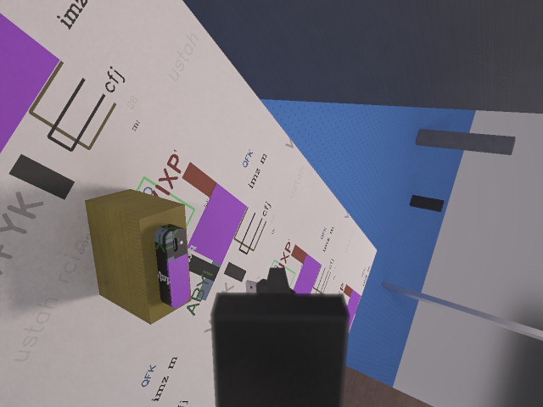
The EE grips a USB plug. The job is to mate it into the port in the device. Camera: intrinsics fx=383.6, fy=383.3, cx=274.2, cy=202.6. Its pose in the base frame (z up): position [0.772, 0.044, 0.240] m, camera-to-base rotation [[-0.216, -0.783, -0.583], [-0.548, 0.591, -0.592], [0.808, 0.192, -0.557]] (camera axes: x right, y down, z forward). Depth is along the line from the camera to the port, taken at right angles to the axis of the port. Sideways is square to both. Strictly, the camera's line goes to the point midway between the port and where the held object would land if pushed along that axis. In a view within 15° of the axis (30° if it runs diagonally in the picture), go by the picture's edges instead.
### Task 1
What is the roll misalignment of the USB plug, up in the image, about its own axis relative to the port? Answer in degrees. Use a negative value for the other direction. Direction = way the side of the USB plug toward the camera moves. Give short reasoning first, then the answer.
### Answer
Across its tip, its midline runs from (246, 280) to (247, 295)
Matched to the port, that would run from (246, 280) to (247, 295)
So it's rolled about 0°
Final answer: 0
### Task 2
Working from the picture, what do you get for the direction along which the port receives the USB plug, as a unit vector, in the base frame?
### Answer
[0.00, 0.00, -1.00]
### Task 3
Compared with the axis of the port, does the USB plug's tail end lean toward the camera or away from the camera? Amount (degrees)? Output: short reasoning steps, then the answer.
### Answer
Tip at (247, 288)
10 mm back along its center line: (265, 292)
If it were straight, that would be at (263, 294)
The difference has a component of 0.7 px away from the camera
At about 1.13 px/mm, that's 0.7 / 1.13 = 0.6 mm
Its tail end leans asin(0.6 / 10) = 3° that way, so its tip points toward the camera
Final answer: away, 3 degrees
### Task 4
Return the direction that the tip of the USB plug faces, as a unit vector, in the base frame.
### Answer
[0.00, 0.13, -0.99]
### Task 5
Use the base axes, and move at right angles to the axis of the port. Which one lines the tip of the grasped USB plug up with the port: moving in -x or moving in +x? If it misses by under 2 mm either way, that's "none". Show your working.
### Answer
Move down in the image ≈ -7.2 mm, along [-0.51, 0.86, 0.00]
Move away from the camera ≈ 11.9 mm, along [-0.86, -0.51, 0.00]
x: -7.2 × -0.51 + 11.9 × -0.86 = -6.6 mm
Final answer: -x
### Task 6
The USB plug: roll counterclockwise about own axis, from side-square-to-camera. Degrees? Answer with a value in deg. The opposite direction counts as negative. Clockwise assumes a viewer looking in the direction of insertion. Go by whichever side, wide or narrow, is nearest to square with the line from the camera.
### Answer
34
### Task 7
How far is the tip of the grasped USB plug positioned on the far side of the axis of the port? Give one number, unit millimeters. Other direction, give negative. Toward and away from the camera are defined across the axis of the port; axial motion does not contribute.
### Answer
-11.9
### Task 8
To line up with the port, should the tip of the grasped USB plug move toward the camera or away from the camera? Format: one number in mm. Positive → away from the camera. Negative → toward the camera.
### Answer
11.9
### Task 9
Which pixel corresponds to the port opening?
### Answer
(175, 244)
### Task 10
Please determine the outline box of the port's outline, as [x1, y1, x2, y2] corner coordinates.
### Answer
[173, 237, 177, 251]
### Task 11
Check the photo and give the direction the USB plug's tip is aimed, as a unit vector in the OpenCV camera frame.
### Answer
[-0.87, -0.11, 0.48]
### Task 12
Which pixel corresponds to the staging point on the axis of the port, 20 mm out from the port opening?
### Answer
(198, 253)
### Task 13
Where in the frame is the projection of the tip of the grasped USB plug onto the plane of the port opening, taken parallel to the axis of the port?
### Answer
(156, 250)
